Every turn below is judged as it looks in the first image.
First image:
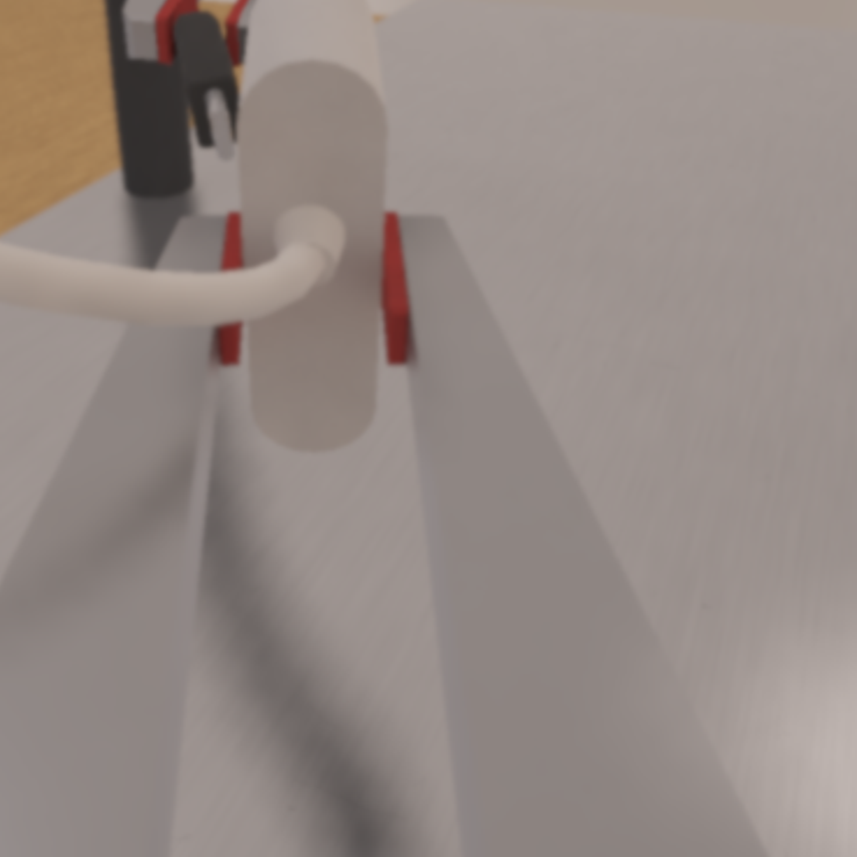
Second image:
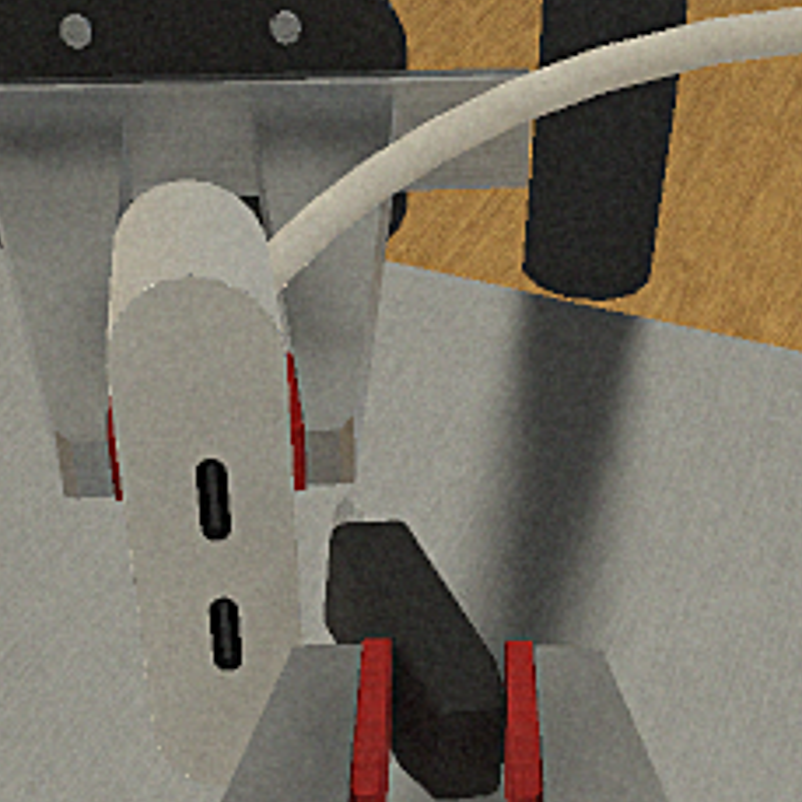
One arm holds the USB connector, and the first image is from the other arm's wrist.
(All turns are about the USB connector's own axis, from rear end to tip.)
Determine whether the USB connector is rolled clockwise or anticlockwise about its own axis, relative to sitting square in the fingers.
anticlockwise
